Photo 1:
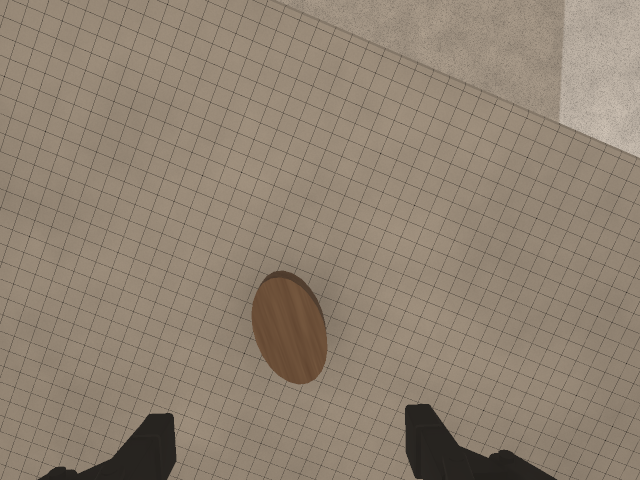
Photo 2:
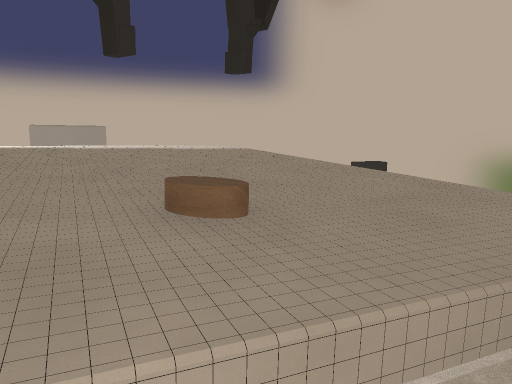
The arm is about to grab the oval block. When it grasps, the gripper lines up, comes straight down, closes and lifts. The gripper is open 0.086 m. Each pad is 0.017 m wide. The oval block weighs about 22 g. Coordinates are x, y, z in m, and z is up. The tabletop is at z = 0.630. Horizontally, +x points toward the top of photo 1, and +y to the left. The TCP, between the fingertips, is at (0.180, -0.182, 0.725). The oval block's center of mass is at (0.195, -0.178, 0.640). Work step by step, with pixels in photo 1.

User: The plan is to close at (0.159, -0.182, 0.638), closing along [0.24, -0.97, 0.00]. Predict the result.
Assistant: Open fingertips: (225, 402) and (370, 367)
Their height above the table: 0.008 m
Way in: clear.
The fingers overlap it by 0.012 m from their tips.
They meet a corner or a slope.
That's too steep for friction to hold.
Answer: It slips out as the fingers close.
